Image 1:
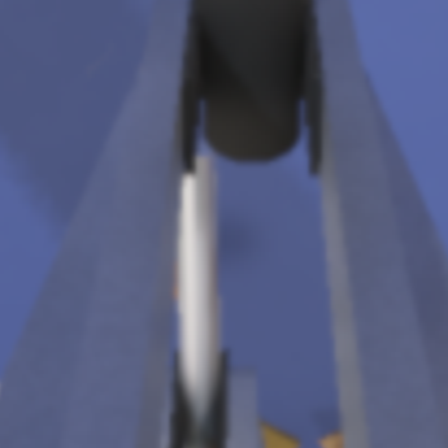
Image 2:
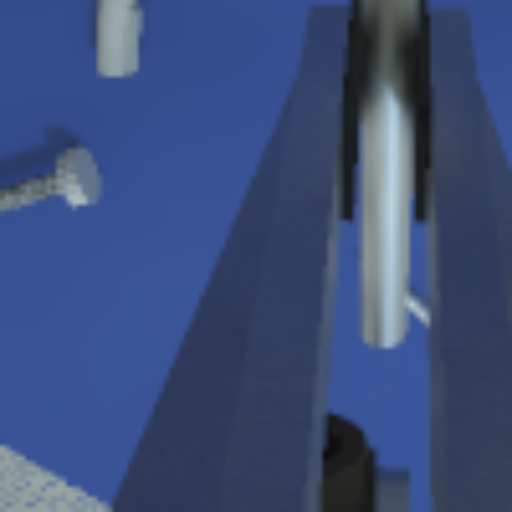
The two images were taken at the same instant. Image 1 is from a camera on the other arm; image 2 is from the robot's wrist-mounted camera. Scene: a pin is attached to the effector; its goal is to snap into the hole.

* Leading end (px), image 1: [195, 148]
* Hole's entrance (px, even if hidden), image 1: [252, 132]
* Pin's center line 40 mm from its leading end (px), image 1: [201, 399]
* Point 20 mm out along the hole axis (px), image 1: [252, 245]
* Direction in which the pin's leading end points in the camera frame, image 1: [-0.01, -0.95, -0.30]
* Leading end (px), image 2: [383, 329]
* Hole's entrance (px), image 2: [314, 442]
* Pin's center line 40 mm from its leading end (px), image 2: [387, 84]
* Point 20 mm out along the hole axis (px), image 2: [315, 300]
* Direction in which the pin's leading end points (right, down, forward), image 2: [-0.02, 0.77, 0.63]
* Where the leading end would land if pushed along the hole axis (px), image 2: [381, 398]
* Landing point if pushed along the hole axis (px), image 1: [193, 89]

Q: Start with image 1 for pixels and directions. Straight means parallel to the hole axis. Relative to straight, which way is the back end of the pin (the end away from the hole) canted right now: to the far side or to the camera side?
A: Camera side

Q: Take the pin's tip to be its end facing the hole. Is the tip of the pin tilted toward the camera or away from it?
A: away

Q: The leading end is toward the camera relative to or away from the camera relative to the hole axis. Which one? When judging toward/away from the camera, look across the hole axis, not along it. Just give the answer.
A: Away

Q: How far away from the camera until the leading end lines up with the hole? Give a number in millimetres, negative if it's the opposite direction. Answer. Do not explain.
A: -8.8

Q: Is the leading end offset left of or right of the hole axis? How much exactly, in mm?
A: Left, 7.5 mm

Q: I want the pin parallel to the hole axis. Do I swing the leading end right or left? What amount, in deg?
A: 0°

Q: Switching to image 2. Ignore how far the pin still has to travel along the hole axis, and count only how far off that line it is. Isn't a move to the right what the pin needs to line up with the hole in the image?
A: No
